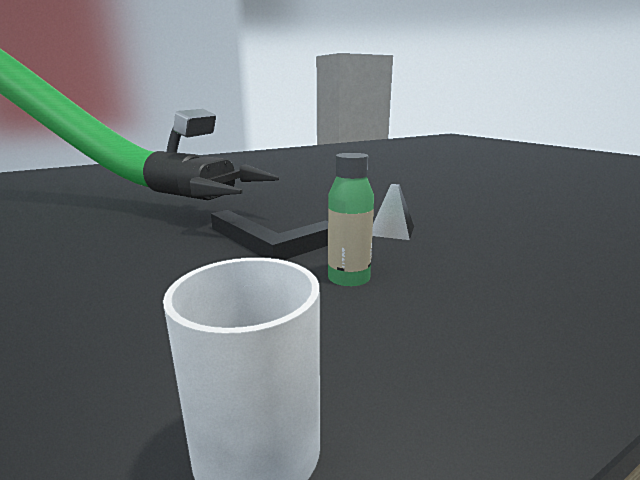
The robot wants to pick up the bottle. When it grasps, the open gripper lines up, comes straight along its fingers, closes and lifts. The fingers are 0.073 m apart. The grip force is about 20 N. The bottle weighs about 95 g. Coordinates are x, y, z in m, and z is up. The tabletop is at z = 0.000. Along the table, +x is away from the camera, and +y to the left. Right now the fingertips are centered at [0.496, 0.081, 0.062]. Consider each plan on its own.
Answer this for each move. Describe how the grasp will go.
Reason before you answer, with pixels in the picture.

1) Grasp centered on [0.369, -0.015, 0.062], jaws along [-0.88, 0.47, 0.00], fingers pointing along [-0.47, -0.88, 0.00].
Open fingertips: [327, 227] and [360, 206]
Their height above the table: 0.062 m
Way in: clear.
The fingers overlap it by 0.015 m from their tips.
Width at the pads: 0.039 m
Once gripped, the pads press on it about 15° from head-on.
Weight: about 95 g
Center of mass: [350, 226]
The pads can hold that.
Answer: It's held firmly, and lifts cleanly.

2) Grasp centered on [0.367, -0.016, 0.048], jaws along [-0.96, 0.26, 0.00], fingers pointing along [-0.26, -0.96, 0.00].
Open fingertips: [337, 244] and [353, 218]
Their height above the table: 0.048 m
Way in: clear.
The fingers overlap it by 0.017 m from their tips.
Width at the pads: 0.039 m
Once gripped, the pads press on it about 15° from head-on.
Weight: about 95 g
Center of mass: [350, 226]
The pads can hold that.
Answer: It's held firmly, and lifts cleanly.

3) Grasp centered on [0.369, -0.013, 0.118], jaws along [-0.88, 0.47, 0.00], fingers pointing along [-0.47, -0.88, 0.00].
Open fingertips: [325, 161] and [360, 149]
Their height above the table: 0.118 m
Way in: clear.
The fingers overlap it by 0.007 m from their tips.
They meet a corner or a slope.
That's too steep for friction to hold.
Answer: It slips out as the fingers close.

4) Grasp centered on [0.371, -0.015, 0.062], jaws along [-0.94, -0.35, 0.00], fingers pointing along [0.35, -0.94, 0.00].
Open fingertips: [331, 204] and [362, 226]
Their height above the table: 0.062 m
Way in: clear.
The fingers overlap it by 0.018 m from their tips.
Width at the pads: 0.040 m
Once gripped, the pads press on it about 10° from head-on.
Weight: about 95 g
Center of mass: [350, 226]
The pads can hold that.
Answer: It's held firmly, and lifts cleanly.
